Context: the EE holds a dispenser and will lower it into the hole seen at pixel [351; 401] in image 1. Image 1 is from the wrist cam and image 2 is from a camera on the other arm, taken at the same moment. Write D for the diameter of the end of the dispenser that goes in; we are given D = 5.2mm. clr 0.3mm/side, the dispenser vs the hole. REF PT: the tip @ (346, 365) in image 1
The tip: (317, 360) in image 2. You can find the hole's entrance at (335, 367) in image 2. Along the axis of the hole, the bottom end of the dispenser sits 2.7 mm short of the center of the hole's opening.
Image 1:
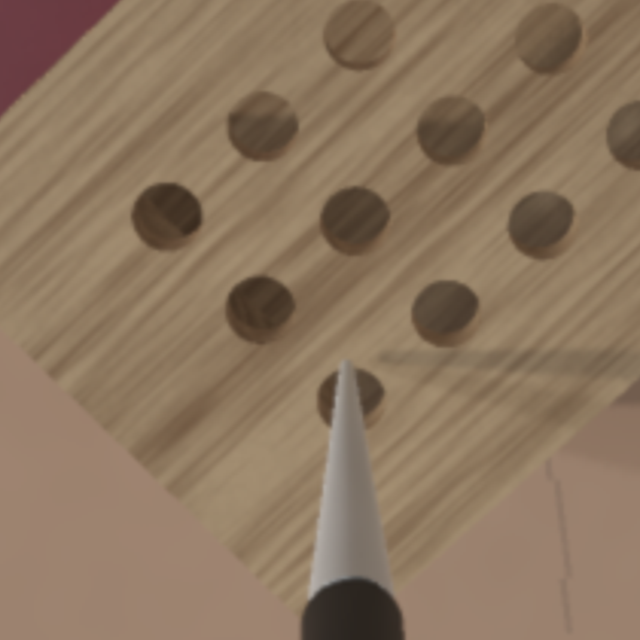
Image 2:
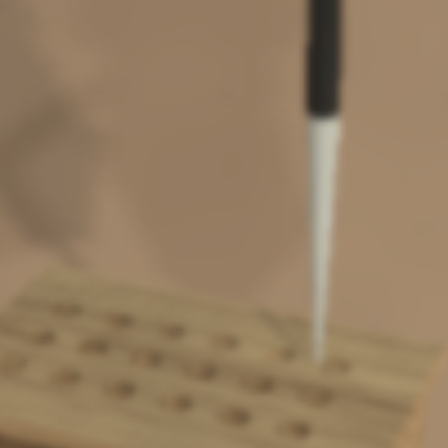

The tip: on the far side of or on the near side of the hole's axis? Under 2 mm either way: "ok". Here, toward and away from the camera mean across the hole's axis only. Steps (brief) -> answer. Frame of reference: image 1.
Image 1: tip at (346, 365), hole at (351, 401)
Image 2: tip at (317, 360), hole at (335, 367)
Let g be the gap along the axis, d the offset away from image 1's camera, and s the offset to the right in image 1
s ≈ -0.5 mm
In image 1 it looks -2.8 mm out along the axis: 0.33 g + 0.94 d = -2.8
In image 2 it looks 1.1 mm out along the axis: 0.85 g + 0.24 d + 0.47 s = 1.1
Solving: g = 2.7 mm, d = -3.9 mm
Answer: Near side
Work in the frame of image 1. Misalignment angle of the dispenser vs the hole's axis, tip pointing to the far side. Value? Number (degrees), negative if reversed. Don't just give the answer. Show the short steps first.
Tip at (346, 365)
30 mm back along its center line: (349, 510)
If it were straight, that would be at (341, 511)
The difference has a component of 1.2 px to the near side
At about 14.67 px/mm, that's 1.2 / 14.67 = 0.1 mm
Its back end leans asin(0.1 / 30) = 0° that way
Answer: 0
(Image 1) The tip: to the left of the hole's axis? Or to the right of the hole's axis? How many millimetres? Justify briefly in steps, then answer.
Tip at (346, 365), hole at (351, 401)
Gap along the axis ≈ 2.7 mm
Pushed straight in, it lands at (347, 355)
Its miss has a component of 5.6 px left
Scale that way ≈ 12.29 px/mm
Offset = 5.6 / 12.29 = 0.5 mm
Answer: Left, 0.5 mm
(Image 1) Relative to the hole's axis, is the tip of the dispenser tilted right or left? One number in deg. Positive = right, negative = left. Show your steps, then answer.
Tip at (346, 365)
30 mm back along its center line: (349, 510)
If it were straight, that would be at (341, 511)
The difference has a component of 7.8 px right
At about 15.54 px/mm, that's 7.8 / 15.54 = 0.5 mm
Its back end leans asin(0.5 / 30) = 1° that way, so its tip points left
Answer: -1
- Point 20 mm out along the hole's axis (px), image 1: (349, 493)
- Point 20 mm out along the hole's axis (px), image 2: (339, 267)
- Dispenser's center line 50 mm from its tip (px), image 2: (323, 91)
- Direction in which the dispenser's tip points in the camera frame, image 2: [0.01, 0.87, 0.49]
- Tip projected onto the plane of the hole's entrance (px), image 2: (316, 372)
